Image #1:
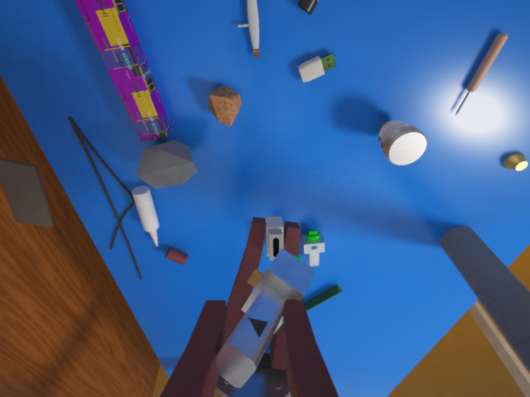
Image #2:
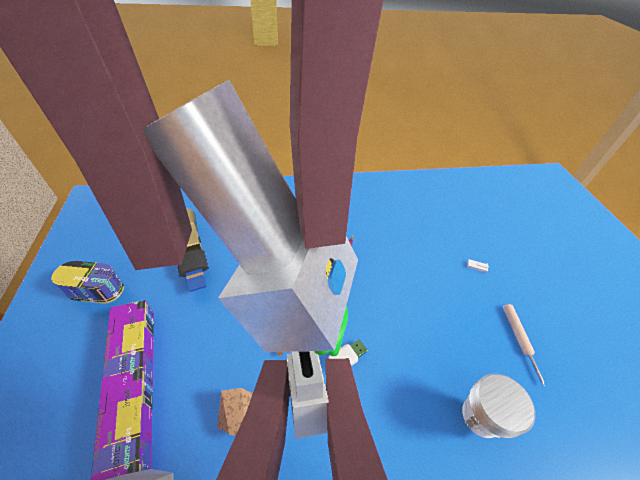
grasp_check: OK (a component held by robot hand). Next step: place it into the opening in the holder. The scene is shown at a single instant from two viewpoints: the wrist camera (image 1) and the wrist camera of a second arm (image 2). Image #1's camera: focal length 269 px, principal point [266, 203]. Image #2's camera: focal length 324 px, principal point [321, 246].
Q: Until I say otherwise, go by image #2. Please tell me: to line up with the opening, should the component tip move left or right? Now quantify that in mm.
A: Left, 10.0 mm
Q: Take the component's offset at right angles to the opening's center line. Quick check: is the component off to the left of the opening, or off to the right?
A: It's off to the right.
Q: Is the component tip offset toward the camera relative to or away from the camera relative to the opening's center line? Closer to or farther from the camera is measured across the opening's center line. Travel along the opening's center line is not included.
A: Toward
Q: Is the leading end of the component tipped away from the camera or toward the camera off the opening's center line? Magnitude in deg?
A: Away, 5°
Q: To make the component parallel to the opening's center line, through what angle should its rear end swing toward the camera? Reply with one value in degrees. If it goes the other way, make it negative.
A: -5
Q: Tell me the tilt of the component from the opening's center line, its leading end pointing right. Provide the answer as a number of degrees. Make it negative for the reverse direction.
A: 25
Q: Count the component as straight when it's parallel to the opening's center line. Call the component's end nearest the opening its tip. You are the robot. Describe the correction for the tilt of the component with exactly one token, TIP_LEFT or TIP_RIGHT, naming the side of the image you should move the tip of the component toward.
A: TIP_LEFT
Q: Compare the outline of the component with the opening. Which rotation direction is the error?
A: Clockwise
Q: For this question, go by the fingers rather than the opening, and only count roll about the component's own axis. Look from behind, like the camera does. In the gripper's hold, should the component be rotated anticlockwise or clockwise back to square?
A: It should be rotated anticlockwise by 28 degrees.
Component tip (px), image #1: [294, 263]
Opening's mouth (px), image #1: [275, 247]
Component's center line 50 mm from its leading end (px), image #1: [257, 324]
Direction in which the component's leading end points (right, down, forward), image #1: [0.39, -0.31, 0.87]
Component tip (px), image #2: [338, 338]
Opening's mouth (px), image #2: [305, 360]
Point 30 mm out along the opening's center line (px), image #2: [303, 283]
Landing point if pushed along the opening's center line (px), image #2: [337, 365]
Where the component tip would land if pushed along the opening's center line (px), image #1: [291, 252]
